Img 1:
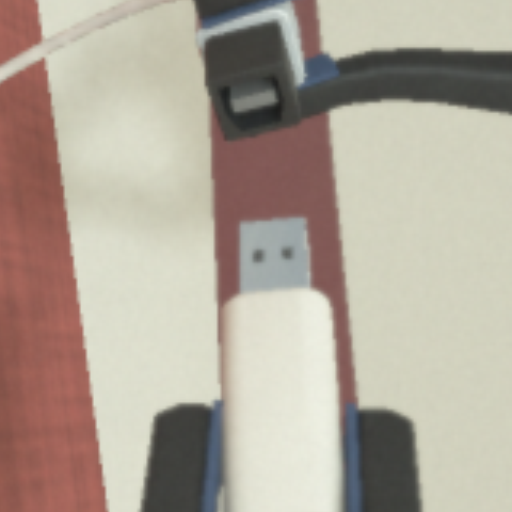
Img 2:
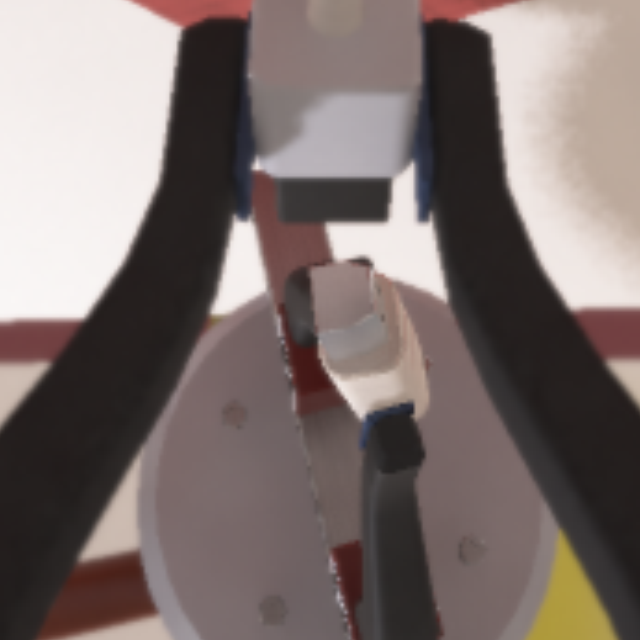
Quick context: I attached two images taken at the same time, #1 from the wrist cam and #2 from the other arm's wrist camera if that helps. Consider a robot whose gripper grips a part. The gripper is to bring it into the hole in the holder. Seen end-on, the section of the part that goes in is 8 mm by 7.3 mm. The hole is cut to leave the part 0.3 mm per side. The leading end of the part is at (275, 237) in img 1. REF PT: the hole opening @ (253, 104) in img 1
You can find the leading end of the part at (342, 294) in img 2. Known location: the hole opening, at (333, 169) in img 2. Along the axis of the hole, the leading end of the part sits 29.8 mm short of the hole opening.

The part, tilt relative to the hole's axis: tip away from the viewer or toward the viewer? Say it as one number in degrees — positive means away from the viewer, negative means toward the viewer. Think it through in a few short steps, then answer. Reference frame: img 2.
Tip at (342, 294)
30 mm back along its center line: (379, 361)
If it were straight, that would be at (339, 377)
The difference has a component of 16.3 px away from the viewer
At about 7.6 px/mm, that's 16.3 / 7.6 = 2.1 mm
Its rear end leans asin(2.1 / 30) = 4° that way, so its tip points toward the viewer
Final answer: -4
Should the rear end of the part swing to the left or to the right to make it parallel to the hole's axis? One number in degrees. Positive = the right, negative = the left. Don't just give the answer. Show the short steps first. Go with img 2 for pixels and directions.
Tip at (342, 294)
30 mm back along its center line: (379, 361)
If it were straight, that would be at (339, 377)
The difference has a component of 39.2 px to the right
At about 7.34 px/mm, that's 39.2 / 7.34 = 5.3 mm
Its rear end leans asin(5.3 / 30) = 10° that way, so its tip points to the left
Final answer: -10
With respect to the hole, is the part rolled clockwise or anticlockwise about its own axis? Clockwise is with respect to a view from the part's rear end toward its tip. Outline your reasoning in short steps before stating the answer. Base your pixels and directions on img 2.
Across its tip, its midline runs from (312, 300) to (372, 288)
Matched to the hole, that would run from (311, 295) to (372, 292)
So it's rolled about 8° clockwise
Final answer: clockwise
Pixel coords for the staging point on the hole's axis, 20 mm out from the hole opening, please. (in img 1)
(259, 186)
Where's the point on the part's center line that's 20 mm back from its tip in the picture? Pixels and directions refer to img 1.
(279, 373)
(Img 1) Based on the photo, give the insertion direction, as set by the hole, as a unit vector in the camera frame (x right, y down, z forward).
[-0.06, -0.64, 0.76]
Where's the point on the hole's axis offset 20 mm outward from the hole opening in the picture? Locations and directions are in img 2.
(332, 249)
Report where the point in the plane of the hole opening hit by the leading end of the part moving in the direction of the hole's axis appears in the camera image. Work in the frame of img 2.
(345, 181)
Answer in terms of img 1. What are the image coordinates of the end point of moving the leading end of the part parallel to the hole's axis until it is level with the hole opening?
(264, 108)
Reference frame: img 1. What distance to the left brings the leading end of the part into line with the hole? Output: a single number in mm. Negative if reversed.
+1.5
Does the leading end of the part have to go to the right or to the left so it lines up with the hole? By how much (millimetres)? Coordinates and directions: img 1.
1.5 mm left
